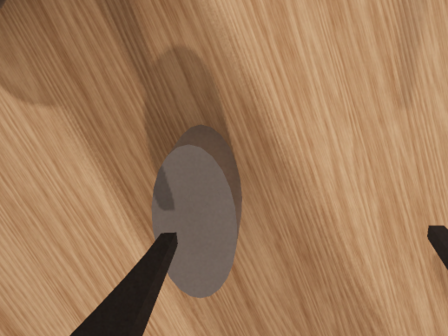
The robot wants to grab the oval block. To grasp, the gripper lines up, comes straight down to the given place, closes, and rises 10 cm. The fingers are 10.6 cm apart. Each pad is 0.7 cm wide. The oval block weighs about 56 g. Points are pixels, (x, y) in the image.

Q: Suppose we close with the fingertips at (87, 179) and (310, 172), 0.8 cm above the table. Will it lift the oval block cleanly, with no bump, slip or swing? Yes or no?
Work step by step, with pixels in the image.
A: Way in: clear.
The fingers overlap it by 2.0 cm from their tips.
Width at the pads: 3.4 cm
Once gripped, the pads press on it about 10° from head-on.
Weight: about 56 g
Center of mass: (200, 211), 1.6 cm horizontally from the middle of where it's gripped
The pads can hold that.
Answer: Yes
